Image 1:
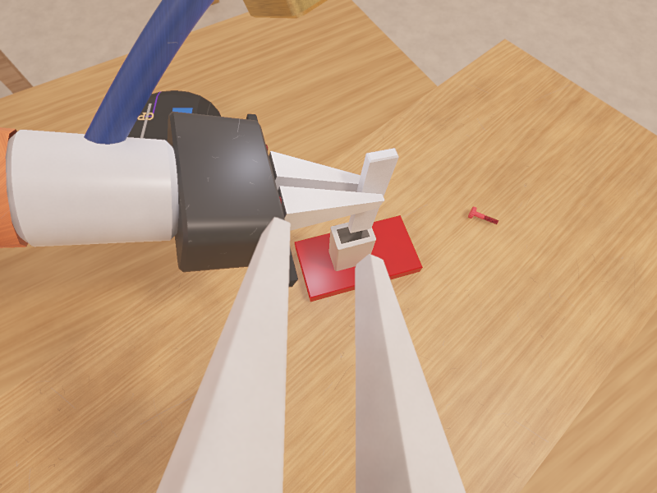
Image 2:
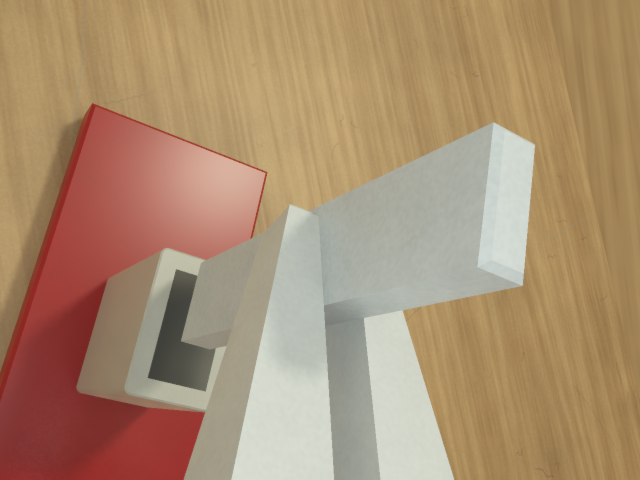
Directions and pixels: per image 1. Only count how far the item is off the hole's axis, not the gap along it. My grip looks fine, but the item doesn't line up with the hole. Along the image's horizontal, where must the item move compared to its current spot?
To the left of it.
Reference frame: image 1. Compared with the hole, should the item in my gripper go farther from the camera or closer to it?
It should go closer to the camera.
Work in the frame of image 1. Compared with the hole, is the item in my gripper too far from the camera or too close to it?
It's too far from the camera.
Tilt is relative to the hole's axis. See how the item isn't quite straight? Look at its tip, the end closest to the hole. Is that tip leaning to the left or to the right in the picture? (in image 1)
Left
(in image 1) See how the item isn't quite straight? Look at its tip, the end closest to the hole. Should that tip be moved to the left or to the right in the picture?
Right
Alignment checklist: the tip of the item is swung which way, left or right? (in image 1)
left
